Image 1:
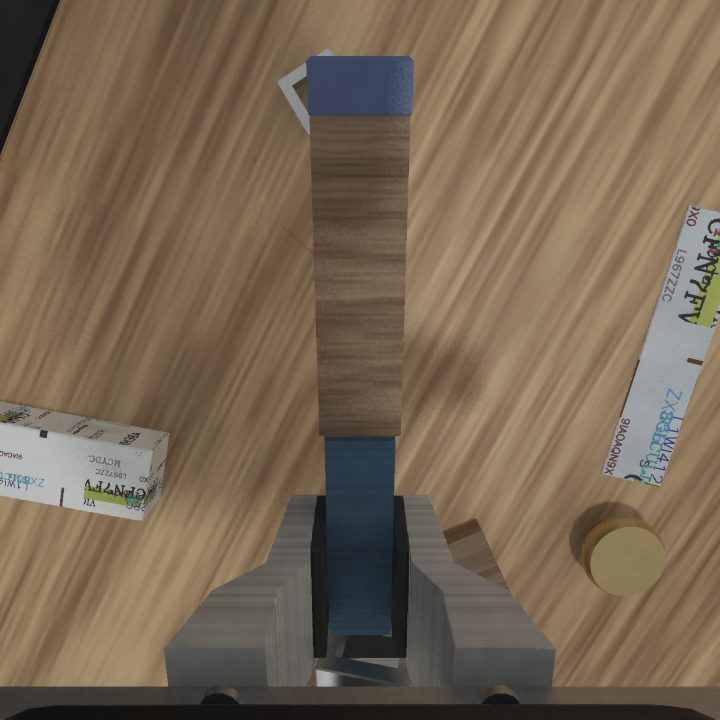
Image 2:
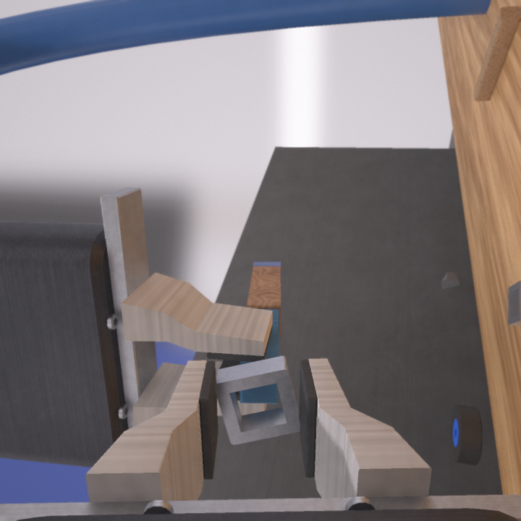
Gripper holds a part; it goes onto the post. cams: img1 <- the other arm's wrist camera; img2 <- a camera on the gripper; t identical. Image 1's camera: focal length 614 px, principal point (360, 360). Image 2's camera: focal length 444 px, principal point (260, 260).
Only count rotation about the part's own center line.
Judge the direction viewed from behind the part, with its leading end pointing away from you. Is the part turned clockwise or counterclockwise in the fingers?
Counterclockwise
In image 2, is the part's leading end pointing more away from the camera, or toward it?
Away
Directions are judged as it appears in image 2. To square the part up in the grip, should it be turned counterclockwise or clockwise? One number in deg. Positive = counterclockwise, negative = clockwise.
-12
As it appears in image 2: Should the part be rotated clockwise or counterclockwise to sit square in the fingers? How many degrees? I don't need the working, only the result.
12° clockwise
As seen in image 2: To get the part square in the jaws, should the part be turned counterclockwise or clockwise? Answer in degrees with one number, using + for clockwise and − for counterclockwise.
12
